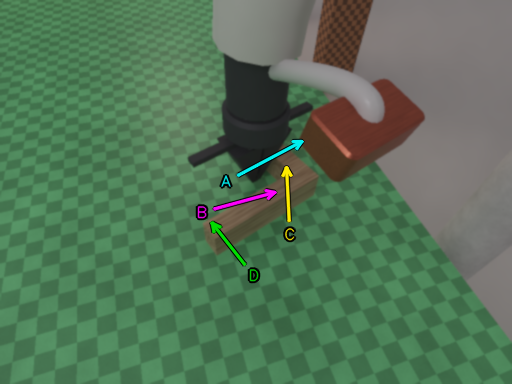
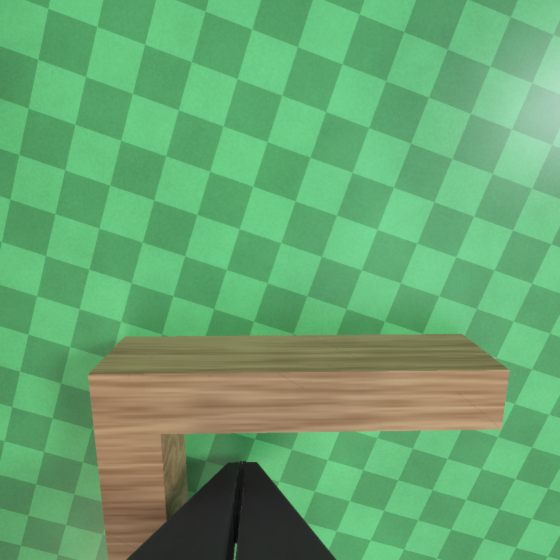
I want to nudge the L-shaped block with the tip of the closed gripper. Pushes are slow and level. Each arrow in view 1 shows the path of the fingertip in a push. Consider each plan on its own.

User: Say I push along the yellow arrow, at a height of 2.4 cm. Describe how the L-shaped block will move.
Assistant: It slides, and turns counterclockwise by about 10° (seen from above).

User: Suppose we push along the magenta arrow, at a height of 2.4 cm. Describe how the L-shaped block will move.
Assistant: It slides, and turns counterclockwise by about 15° (seen from above).
